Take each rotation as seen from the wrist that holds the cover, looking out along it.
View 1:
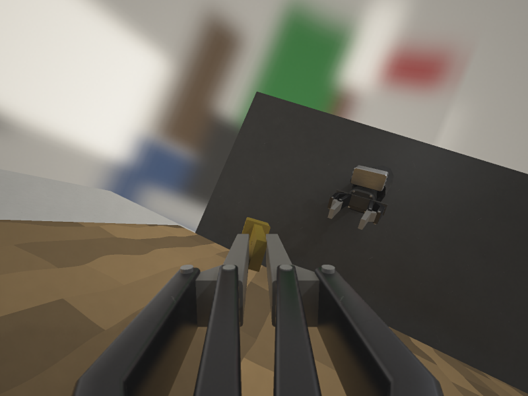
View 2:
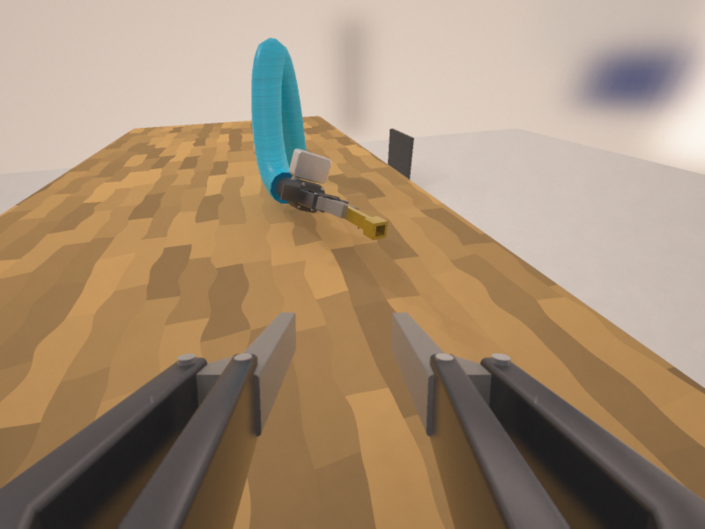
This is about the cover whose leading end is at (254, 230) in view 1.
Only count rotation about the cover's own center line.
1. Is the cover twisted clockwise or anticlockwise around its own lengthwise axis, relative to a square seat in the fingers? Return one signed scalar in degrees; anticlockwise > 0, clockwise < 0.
-17
